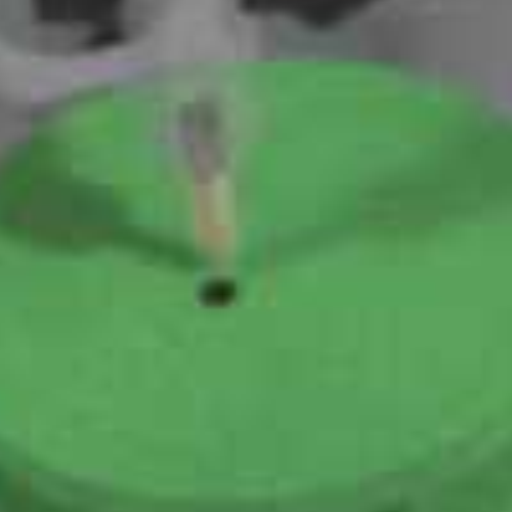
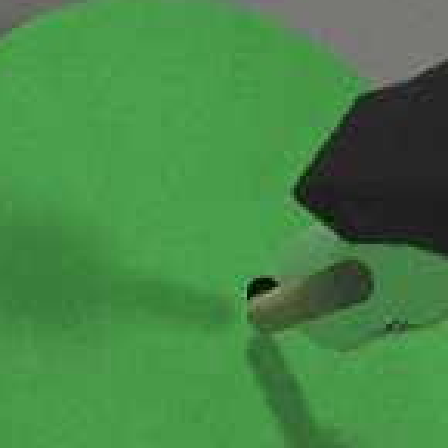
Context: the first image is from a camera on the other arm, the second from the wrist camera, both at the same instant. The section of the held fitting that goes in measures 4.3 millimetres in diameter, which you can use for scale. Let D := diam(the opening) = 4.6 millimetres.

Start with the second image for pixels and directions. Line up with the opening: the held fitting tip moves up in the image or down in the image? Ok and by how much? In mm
1.7 mm up
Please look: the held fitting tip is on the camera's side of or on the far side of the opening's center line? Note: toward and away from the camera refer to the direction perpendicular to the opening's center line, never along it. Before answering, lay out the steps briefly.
The second image: tip at (264, 315), opening at (265, 296)
The first image: tip at (218, 246), opening at (217, 292)
Let g be the gap along the axis, d the offset away from the second image's camera, and s the offset downward in the second image
s ≈ 1.7 mm
In the second image it looks -1.0 mm out along the axis: 0.53 g + 0.85 d - 0.01 s = -1.0
In the first image it looks 5.0 mm out along the axis: 0.75 g - 0.51 d + 0.42 s = 5.0
Solving: g = 3.5 mm, d = -3.3 mm
=> Camera's side
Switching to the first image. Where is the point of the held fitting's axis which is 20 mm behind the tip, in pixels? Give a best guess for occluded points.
(195, 94)
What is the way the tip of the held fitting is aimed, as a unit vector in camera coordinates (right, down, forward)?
[0.05, 0.76, 0.65]
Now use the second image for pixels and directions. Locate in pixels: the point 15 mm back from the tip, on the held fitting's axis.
(339, 286)
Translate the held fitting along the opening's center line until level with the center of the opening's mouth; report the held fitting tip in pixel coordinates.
(249, 322)
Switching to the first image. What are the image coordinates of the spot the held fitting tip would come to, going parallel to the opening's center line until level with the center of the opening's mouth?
(221, 270)
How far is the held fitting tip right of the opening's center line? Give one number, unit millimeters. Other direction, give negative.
0.8
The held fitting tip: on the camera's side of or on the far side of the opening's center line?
Far side
